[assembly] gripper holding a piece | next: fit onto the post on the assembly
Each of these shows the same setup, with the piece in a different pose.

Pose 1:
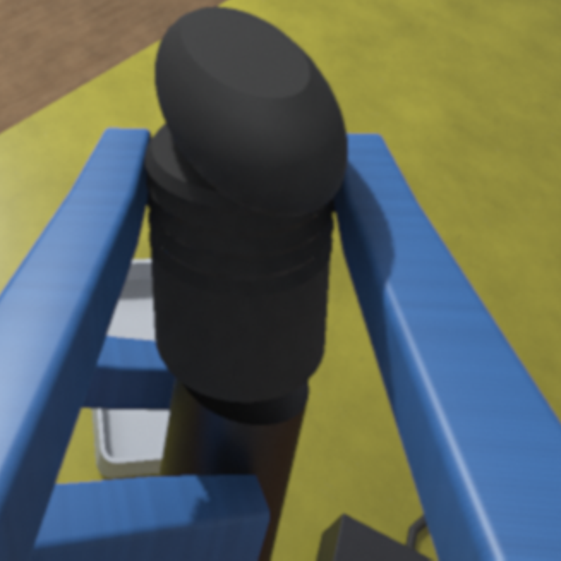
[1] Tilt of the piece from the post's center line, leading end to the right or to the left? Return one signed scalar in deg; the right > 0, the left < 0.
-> +8.0
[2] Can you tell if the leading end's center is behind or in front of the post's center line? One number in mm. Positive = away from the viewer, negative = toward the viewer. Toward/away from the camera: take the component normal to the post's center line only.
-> +1
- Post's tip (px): (243, 373)

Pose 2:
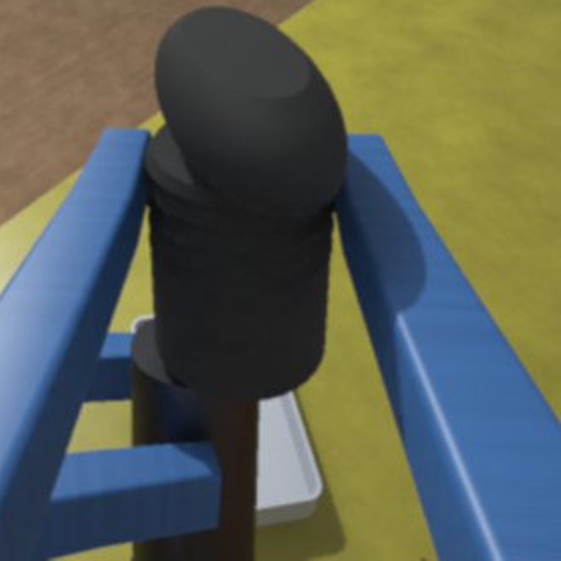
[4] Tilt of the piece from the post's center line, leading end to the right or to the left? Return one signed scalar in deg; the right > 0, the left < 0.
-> +1.1
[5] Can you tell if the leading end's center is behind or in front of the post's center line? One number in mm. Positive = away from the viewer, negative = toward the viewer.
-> -1
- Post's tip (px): (195, 345)

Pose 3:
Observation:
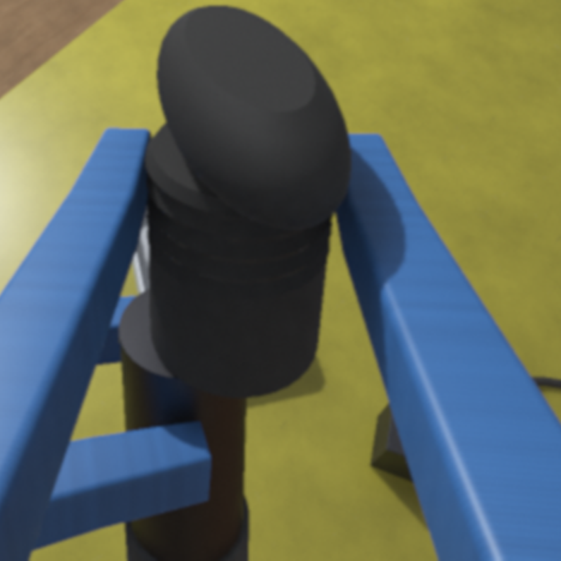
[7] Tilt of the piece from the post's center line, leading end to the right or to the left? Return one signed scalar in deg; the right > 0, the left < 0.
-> -0.9
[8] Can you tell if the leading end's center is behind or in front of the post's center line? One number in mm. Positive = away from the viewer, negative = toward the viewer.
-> -1
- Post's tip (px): (183, 325)

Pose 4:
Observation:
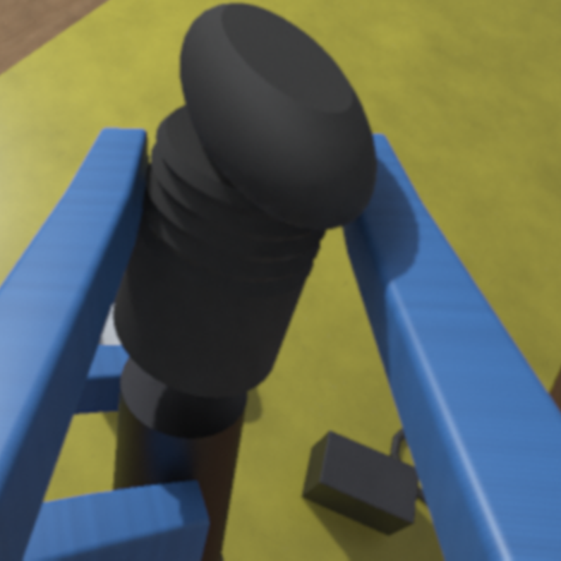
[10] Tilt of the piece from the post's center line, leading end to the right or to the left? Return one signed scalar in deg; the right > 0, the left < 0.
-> -8.1
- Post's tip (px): (184, 383)

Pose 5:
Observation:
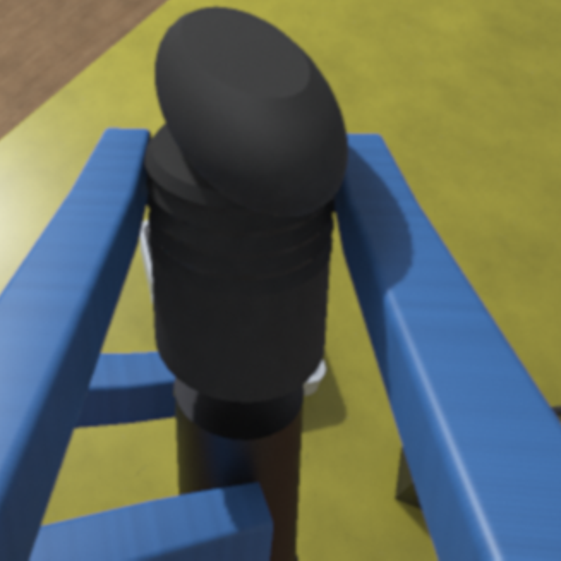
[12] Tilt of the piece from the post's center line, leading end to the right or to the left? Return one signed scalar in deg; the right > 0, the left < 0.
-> 0.0
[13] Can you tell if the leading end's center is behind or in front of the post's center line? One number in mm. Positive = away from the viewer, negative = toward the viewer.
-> 0
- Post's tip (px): (238, 384)
